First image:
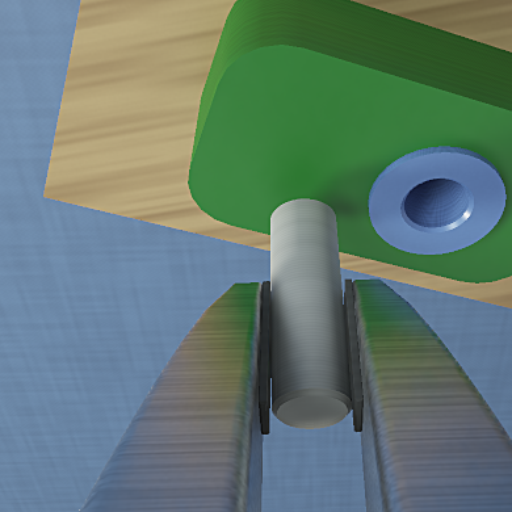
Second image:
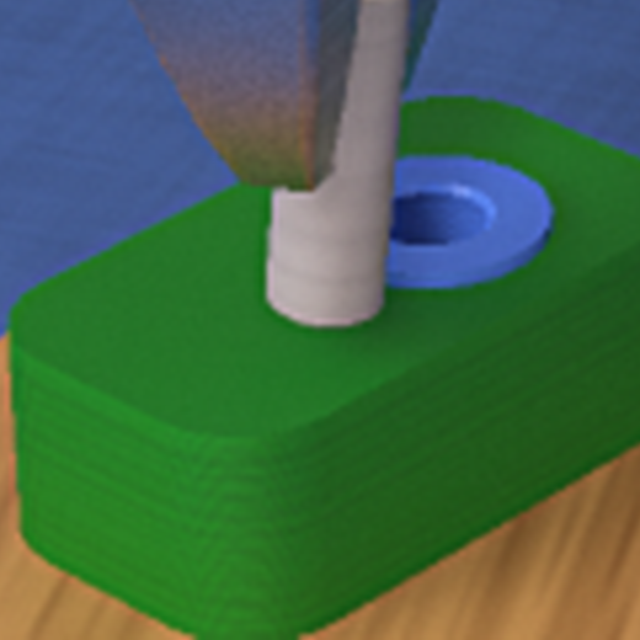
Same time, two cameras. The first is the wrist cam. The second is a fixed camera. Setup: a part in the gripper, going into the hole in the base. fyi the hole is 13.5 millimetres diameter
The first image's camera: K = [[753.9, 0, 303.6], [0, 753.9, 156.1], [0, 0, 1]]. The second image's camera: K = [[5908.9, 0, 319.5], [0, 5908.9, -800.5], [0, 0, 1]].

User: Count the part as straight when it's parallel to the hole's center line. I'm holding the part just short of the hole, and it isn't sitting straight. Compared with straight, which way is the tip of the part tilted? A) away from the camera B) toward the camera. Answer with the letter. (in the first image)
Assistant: B

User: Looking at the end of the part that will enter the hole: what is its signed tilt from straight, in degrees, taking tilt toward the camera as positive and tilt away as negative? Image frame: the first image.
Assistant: 7°

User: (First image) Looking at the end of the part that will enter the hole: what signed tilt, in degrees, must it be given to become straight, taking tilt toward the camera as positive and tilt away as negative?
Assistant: -7°

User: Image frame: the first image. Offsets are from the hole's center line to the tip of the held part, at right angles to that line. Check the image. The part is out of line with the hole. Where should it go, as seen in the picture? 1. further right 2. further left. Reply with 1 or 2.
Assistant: 1

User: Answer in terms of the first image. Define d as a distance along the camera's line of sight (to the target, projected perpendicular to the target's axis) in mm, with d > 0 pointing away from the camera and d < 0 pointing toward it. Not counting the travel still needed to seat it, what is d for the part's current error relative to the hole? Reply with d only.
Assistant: -4.4

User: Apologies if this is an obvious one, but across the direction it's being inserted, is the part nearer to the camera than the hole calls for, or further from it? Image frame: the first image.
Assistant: nearer

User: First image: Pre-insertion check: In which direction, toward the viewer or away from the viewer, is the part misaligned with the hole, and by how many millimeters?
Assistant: Toward the viewer, 4.4 mm
